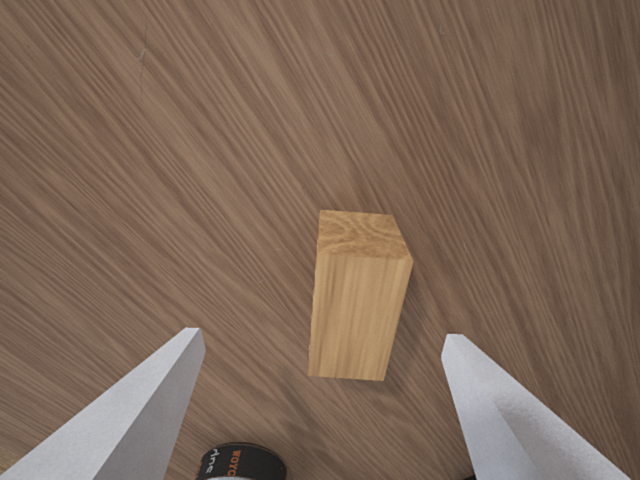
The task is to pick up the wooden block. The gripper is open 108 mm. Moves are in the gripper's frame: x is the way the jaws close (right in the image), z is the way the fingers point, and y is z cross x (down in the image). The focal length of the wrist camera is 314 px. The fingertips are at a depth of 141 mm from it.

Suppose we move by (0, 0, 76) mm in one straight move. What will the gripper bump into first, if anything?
The table

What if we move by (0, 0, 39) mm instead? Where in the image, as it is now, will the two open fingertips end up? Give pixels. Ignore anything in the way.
(227, 287) and (421, 291)

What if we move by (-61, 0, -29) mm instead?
(13, 393) and (302, 401)

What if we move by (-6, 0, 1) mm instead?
(189, 337) and (429, 343)

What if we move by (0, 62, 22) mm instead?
(232, 387) and (411, 392)

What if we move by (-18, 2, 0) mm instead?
(164, 342) and (402, 347)
